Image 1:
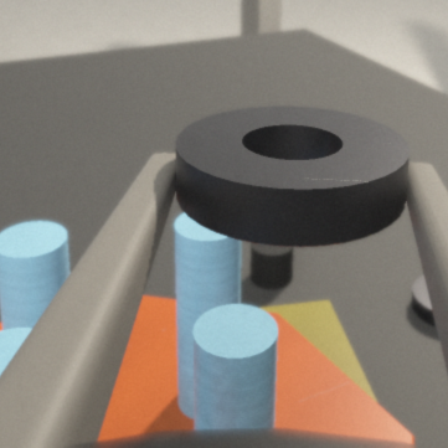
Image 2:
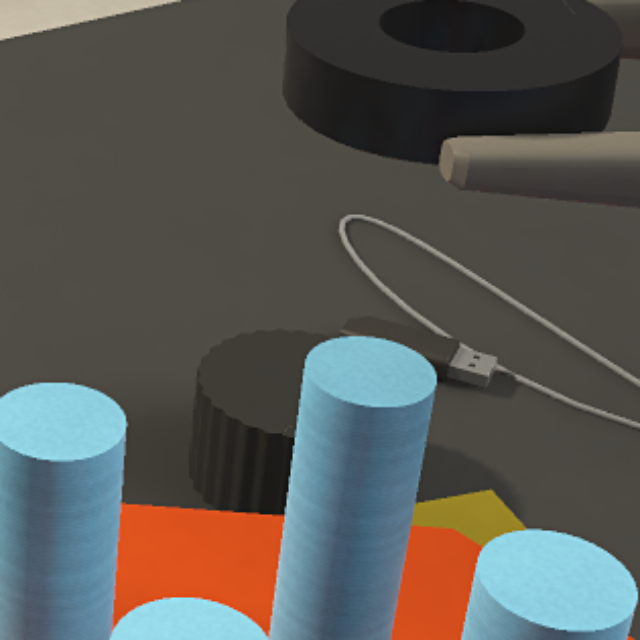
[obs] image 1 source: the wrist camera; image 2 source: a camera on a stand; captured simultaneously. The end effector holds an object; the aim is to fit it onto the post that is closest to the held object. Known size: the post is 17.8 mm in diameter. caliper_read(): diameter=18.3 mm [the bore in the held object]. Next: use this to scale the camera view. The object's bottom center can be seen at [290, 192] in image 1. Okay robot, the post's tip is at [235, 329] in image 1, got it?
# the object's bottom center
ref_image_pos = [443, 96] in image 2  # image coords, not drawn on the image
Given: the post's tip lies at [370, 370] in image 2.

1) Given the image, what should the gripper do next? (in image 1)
Swing the object's upper end 3 degrees toward the camera, pivoting on its bottom. Move the object 10.2 mm left and 7.9 mm away from the camera. Then push it straight on.
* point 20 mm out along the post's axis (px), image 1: [236, 245]
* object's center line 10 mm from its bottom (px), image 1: [292, 141]
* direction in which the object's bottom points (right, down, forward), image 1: [-0.03, 0.96, 0.26]
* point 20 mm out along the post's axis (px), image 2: [390, 242]
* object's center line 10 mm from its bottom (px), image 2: [451, 25]
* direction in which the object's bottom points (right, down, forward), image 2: [0.03, 0.87, 0.50]
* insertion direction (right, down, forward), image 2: [-0.02, 0.87, 0.49]
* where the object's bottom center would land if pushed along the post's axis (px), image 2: [405, 329]
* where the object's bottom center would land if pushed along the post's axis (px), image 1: [285, 355]
